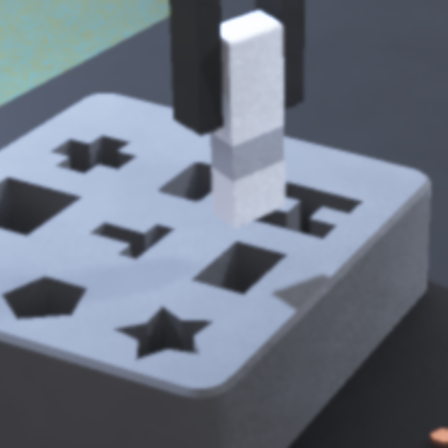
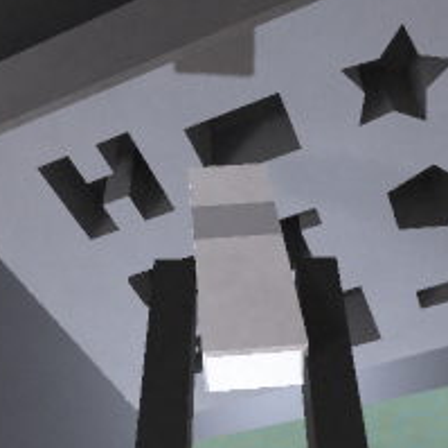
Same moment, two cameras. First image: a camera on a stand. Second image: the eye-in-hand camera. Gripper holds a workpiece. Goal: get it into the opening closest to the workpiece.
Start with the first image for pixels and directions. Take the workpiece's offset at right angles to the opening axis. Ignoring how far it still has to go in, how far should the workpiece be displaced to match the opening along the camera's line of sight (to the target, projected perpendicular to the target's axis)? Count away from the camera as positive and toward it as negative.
-3.2 mm
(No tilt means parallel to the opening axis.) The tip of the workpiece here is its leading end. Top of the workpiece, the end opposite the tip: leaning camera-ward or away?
Camera-ward
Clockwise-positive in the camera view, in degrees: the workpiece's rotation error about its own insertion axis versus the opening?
22°
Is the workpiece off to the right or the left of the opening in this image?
The right
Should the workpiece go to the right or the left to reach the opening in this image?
The left
